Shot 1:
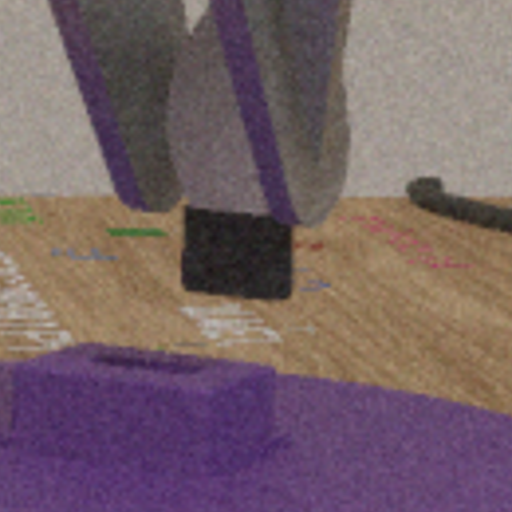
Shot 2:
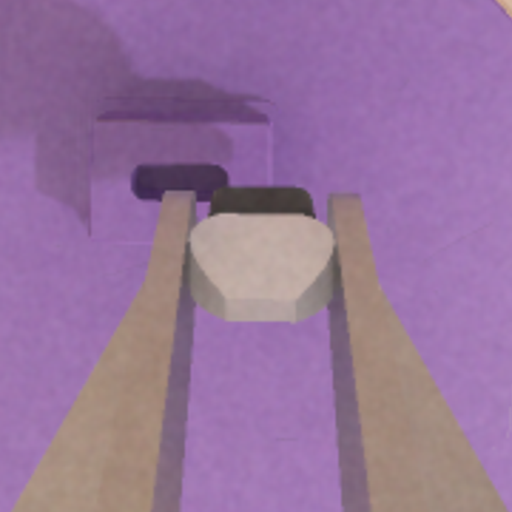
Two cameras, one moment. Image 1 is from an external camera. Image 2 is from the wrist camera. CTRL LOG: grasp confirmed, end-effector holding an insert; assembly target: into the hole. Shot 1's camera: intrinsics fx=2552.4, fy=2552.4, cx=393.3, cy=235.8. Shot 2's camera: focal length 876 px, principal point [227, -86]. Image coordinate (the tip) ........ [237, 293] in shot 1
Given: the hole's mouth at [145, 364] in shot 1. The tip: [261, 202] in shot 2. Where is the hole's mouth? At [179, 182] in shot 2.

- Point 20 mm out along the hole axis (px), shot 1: [149, 210]
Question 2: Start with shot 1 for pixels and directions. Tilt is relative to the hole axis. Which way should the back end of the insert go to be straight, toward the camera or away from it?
Away from the camera, by 2°.
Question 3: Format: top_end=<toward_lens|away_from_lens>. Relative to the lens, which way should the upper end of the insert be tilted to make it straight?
top_end=away_from_lens
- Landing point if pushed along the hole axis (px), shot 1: [234, 376]
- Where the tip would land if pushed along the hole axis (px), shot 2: [261, 185]
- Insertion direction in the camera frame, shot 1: [-0.04, 0.99, 0.15]
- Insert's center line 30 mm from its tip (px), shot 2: [261, 286]
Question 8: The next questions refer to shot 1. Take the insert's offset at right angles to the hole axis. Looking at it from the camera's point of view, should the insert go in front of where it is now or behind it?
behind
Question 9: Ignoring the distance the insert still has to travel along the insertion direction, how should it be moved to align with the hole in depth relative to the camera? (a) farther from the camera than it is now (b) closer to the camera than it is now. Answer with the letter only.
a
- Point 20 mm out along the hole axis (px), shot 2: [166, 217]
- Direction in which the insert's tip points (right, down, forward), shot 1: [-0.02, 0.98, 0.19]
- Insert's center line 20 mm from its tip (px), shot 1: [238, 135]
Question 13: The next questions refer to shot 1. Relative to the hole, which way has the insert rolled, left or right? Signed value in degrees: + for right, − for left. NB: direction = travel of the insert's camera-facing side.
0
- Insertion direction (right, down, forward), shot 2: [0.03, 0.07, 1.00]
